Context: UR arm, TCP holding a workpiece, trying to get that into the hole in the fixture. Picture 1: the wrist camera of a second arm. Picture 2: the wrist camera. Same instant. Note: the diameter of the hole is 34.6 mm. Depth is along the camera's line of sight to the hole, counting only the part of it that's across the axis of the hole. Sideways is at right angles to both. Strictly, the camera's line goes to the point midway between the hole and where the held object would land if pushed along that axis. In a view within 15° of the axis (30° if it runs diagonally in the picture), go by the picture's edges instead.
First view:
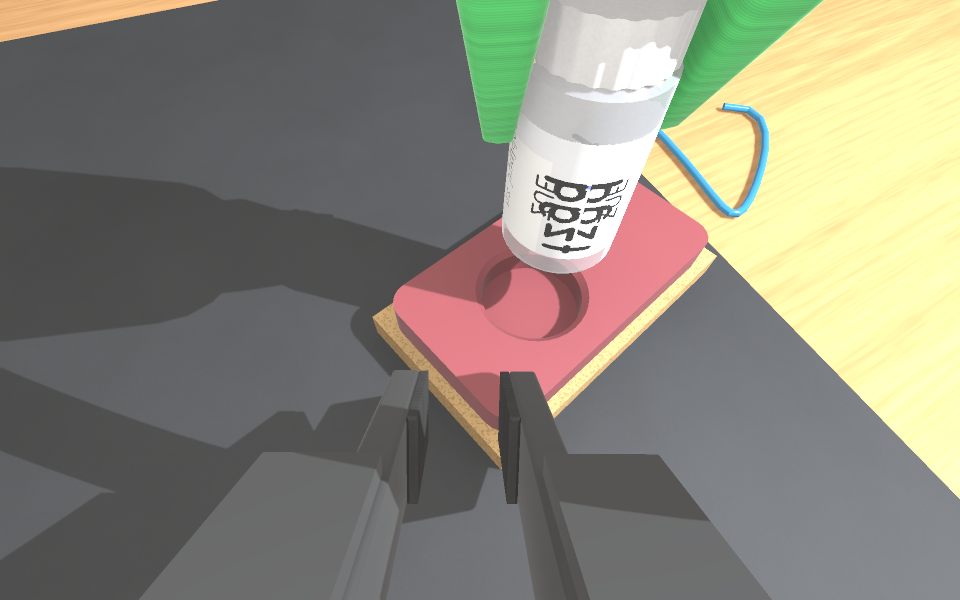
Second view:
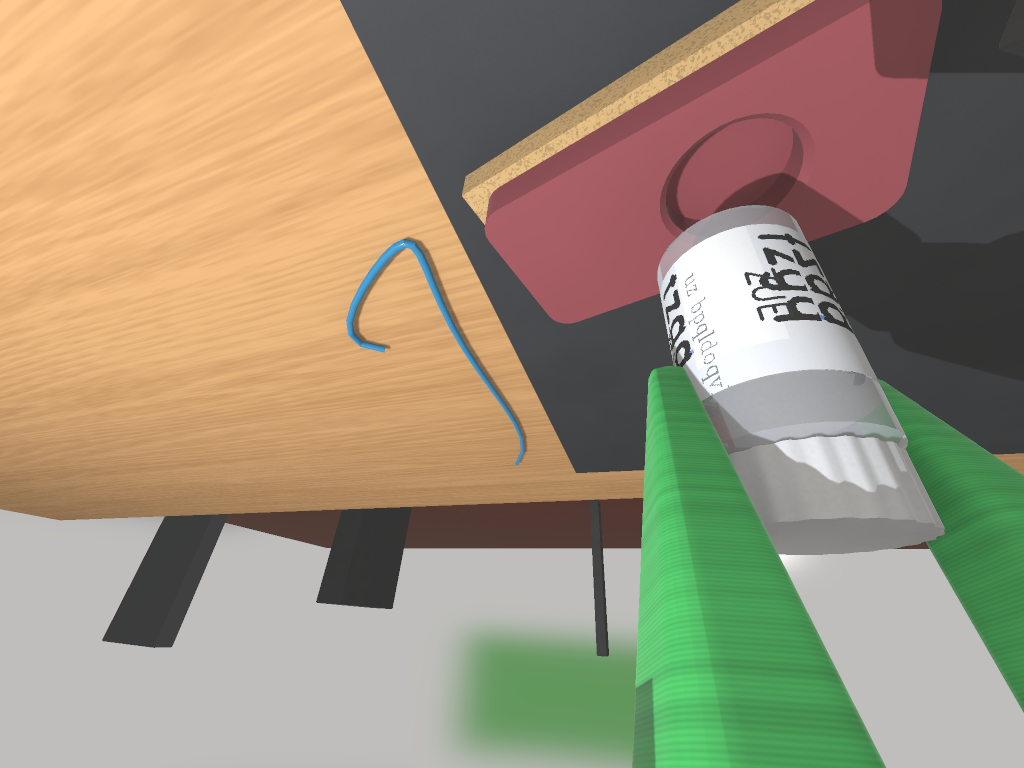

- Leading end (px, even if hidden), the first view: (555,233)
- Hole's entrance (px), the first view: (532,290)
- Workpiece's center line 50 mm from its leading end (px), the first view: (594,78)
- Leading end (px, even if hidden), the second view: (723,258)
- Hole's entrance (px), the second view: (732,189)
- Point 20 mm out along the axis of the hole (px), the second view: (750,235)
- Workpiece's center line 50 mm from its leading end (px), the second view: (780,433)
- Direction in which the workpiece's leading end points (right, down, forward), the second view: [0.06, -0.85, 0.52]
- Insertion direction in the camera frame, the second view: [0.06, -0.85, 0.52]
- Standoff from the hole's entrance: 23.2 mm
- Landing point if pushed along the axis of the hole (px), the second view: (705,203)
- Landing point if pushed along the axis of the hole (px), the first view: (544,277)
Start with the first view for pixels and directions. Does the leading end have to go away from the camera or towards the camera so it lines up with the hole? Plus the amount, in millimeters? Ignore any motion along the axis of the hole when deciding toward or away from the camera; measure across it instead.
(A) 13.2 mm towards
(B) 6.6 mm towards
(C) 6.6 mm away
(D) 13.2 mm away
B
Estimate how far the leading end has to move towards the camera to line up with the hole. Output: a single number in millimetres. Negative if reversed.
6.6
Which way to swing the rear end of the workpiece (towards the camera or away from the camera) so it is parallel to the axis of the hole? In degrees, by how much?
0°
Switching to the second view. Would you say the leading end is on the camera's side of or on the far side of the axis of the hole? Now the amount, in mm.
Far side, 0.3 mm
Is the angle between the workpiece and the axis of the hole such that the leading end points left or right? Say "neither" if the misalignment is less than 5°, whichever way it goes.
neither
